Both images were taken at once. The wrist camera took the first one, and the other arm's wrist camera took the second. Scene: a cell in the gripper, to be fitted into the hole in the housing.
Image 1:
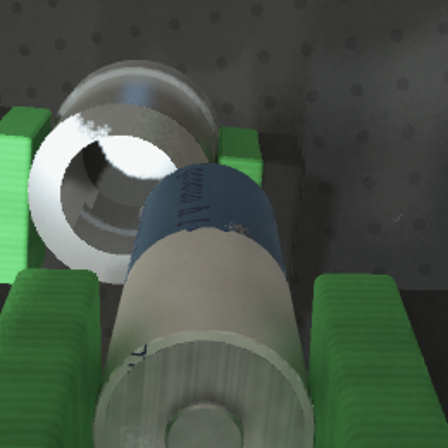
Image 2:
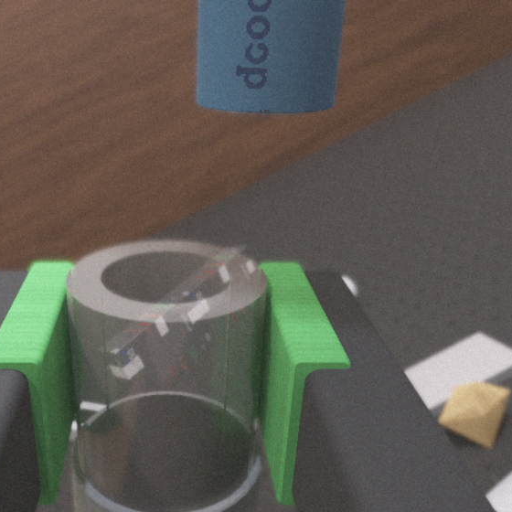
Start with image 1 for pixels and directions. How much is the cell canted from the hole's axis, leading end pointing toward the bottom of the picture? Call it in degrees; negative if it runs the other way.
0.0
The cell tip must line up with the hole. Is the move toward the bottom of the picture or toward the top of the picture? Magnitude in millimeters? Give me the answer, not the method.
Down, 2 mm
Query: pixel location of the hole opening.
[122, 196]
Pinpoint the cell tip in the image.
[207, 228]
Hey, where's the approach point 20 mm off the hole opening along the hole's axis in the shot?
[112, 227]
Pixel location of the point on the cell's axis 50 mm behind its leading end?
[205, 352]
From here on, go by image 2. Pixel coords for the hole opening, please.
[166, 274]
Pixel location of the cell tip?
[263, 105]
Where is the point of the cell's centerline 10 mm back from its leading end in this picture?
[268, 36]
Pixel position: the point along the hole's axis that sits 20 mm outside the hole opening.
[166, 156]
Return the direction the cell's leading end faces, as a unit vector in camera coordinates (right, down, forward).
[0.00, 0.92, 0.38]
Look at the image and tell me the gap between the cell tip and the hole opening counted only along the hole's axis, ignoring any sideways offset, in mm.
27 mm
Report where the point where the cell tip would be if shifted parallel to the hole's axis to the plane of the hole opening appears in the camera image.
[253, 267]
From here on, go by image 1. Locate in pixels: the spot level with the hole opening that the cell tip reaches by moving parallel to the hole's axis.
[208, 186]
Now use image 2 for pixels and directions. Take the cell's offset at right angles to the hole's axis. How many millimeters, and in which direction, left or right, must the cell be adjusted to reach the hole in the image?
15 mm, left
